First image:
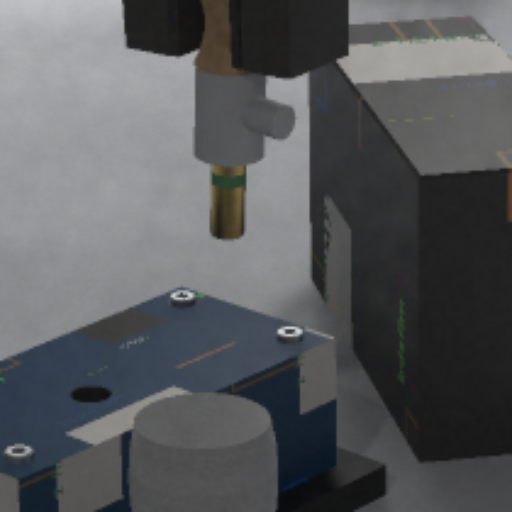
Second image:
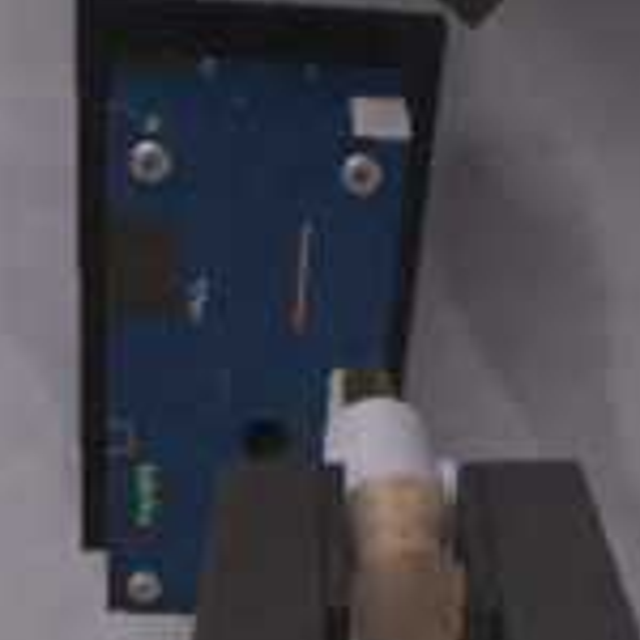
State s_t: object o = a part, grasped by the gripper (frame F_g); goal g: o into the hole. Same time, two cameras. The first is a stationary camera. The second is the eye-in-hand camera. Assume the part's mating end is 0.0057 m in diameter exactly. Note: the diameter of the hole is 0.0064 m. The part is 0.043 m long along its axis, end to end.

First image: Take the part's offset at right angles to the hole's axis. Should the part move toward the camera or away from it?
toward
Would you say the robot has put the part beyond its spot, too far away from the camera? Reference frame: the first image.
Yes
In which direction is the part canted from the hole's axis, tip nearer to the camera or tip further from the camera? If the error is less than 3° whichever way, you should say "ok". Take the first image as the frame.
ok
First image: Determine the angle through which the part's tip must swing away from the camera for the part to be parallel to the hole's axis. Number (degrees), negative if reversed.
-1
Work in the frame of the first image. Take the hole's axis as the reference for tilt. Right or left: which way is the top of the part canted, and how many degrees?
Right, 2 degrees
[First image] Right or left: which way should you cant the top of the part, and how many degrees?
Left, 2 degrees
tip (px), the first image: x=227, y=233
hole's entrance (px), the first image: x=90, y=394
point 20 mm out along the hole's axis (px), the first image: x=86, y=280
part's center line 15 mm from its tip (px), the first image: x=229, y=148
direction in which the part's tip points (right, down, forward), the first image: [-0.02, 0.94, 0.33]
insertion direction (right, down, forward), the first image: [0.02, 0.95, 0.31]
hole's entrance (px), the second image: x=266, y=440
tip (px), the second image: x=365, y=383
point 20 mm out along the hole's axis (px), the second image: x=266, y=523
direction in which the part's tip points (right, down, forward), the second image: [-0.07, -0.55, 0.83]
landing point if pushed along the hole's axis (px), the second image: x=355, y=292
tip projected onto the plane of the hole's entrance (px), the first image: x=229, y=368
